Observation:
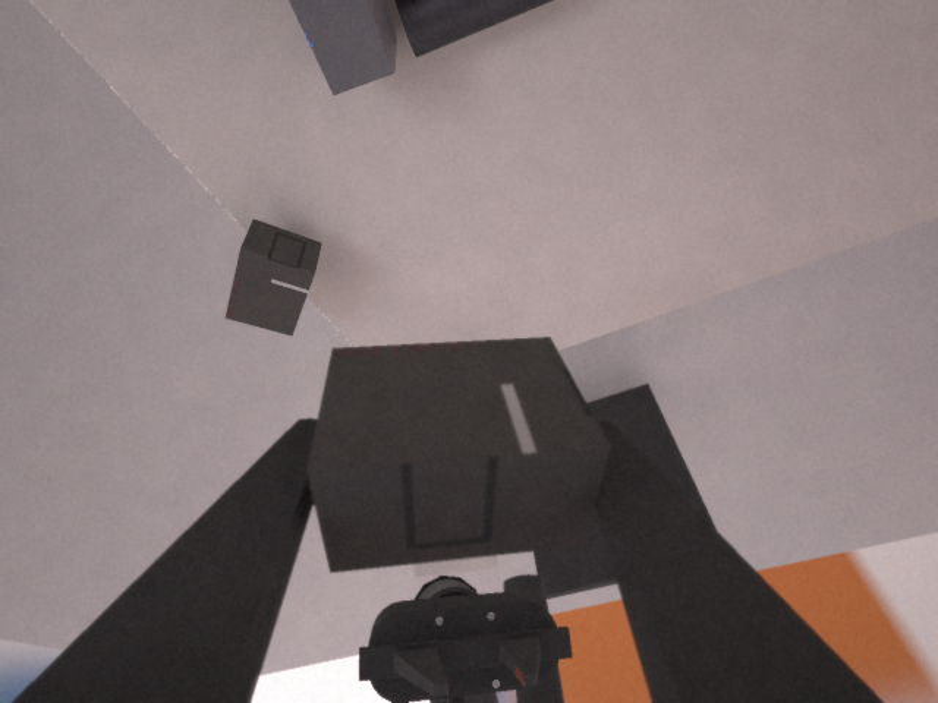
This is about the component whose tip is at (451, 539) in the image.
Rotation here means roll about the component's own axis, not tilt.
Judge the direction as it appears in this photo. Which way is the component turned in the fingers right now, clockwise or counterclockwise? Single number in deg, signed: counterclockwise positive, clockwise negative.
7
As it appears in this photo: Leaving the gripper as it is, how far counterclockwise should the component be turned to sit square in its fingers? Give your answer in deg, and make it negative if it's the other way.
-7
